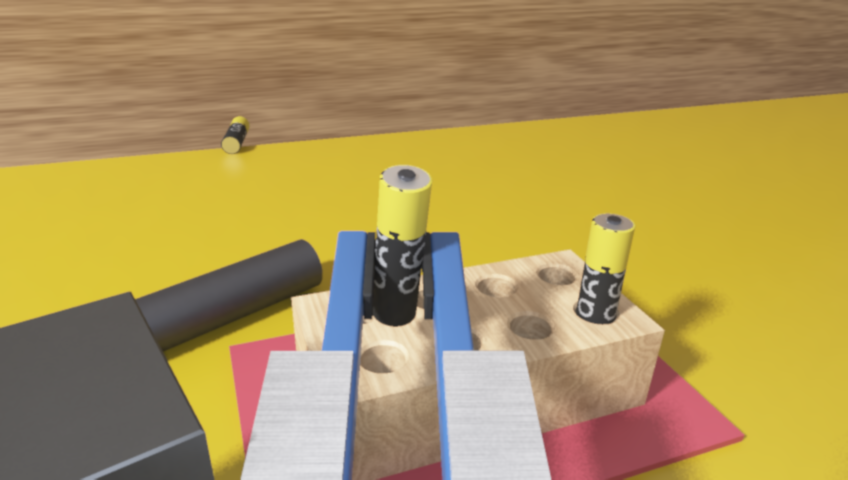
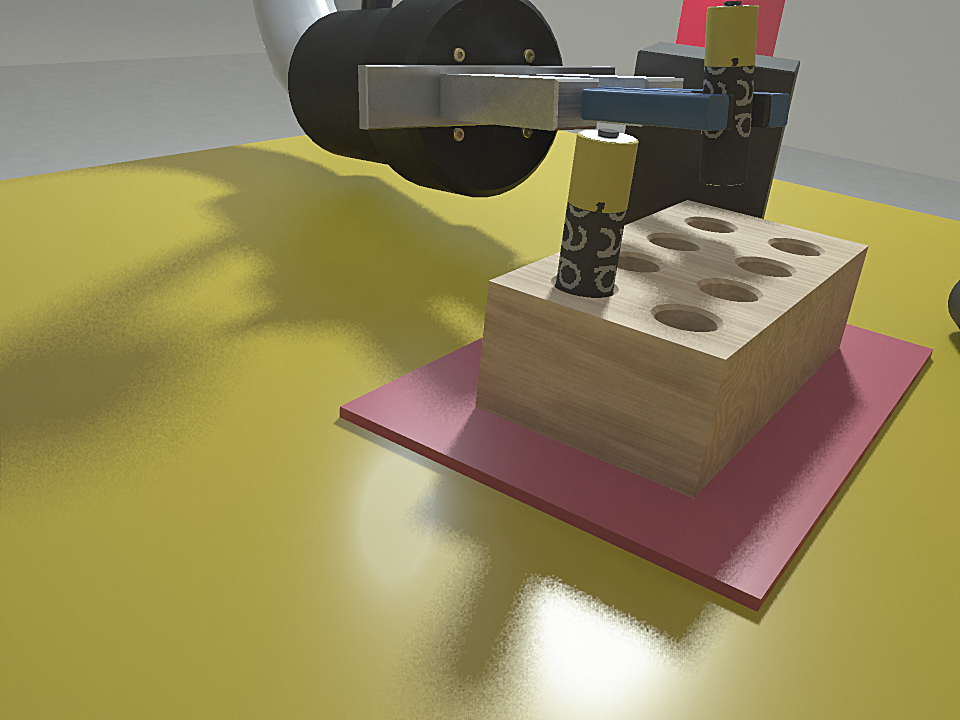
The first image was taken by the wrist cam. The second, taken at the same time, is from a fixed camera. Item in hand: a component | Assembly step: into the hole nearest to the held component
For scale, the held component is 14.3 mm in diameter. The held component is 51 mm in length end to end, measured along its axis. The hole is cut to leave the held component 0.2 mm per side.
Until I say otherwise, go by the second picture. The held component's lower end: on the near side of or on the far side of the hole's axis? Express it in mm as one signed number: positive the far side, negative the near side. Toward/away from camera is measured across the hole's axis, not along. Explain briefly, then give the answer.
The second picture: lower end at (723, 181), hole at (711, 224)
The first picture: lower end at (394, 311), hole at (383, 356)
Let g be the gap along the axis, d the offset away from the second picture's camera, and s the offset to the right in the second picture
s ≈ 0.9 mm
In the second picture it looks 13.2 mm out along the axis: 0.97 g + 0.25 d = 13.2
In the first picture it looks 3.6 mm across the axis (right is positive): -0.81 d - 0.59 s = 3.6
Solving: g = 14.9 mm, d = -5.1 mm
Final answer: -5.1

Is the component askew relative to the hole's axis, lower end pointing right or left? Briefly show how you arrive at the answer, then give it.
Lower end at (723, 181)
50 mm back along its center line: (732, 5)
If it were straight, that would be at (760, 7)
The difference has a component of 27.1 px left
At about 3.62 px/mm, that's 27.1 / 3.62 = 7.5 mm
Its top leans asin(7.5 / 50) = 9° that way, so its lower end points right
Final answer: right

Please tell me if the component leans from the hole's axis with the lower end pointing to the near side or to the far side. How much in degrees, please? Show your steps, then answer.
If it were straight, the component would be seen about 78° from end-on
It's seen about 80° from end-on
Its top leans 80 - 78 = 2° to the far side, so its lower end points to the near side
Final answer: 2 degrees to the near side
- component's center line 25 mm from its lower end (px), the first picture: (399, 250)
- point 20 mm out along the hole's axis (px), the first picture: (382, 305)
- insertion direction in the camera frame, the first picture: [-0.03, 0.88, 0.47]
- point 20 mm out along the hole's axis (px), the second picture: (724, 161)
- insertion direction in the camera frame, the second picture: [-0.10, 0.90, 0.42]
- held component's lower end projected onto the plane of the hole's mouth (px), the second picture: (713, 229)
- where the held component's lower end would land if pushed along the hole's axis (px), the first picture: (393, 349)
